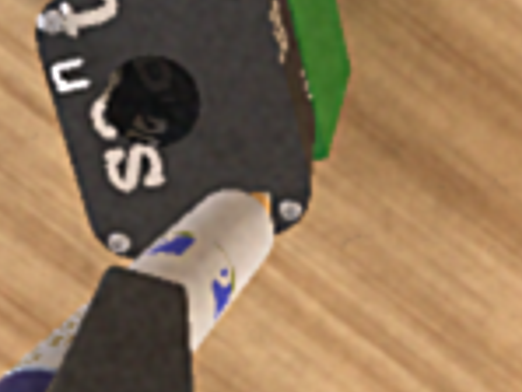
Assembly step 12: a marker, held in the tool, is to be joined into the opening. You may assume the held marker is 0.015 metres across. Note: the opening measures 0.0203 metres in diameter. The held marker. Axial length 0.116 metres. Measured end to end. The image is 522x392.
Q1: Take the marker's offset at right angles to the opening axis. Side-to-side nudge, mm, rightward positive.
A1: -28.2 mm

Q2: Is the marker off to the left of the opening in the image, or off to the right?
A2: It's off to the right.

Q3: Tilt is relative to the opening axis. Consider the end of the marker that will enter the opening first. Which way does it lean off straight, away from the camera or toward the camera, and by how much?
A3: Away from the camera, 5°

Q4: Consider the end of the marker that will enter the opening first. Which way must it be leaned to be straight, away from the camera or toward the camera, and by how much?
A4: Toward the camera, 5°

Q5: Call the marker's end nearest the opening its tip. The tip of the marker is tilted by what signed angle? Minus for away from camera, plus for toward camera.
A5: -5°

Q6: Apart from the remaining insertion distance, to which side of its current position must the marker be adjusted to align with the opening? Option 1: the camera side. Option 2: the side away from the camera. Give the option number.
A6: 1

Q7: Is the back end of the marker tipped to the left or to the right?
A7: left
